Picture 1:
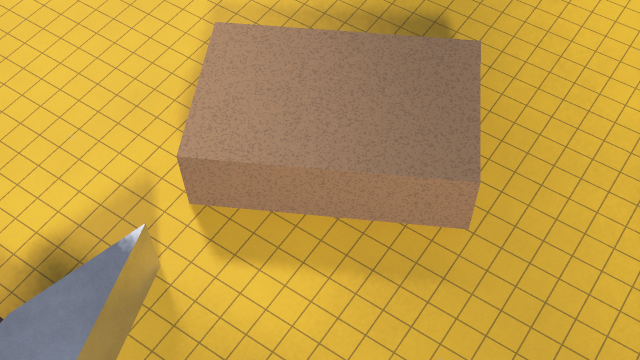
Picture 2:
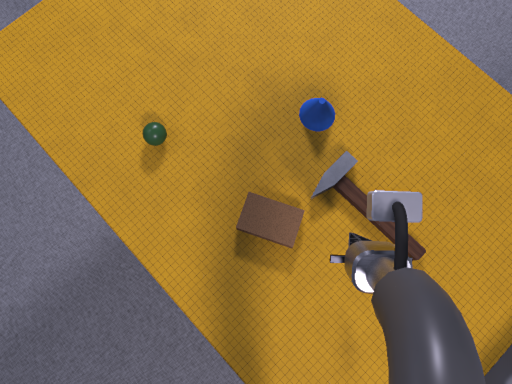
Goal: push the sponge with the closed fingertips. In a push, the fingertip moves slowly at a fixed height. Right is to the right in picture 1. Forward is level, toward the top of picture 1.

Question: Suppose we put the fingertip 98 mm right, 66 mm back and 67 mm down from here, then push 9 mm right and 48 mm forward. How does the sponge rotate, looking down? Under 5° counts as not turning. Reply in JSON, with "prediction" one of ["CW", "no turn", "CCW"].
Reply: {"prediction": "CW"}
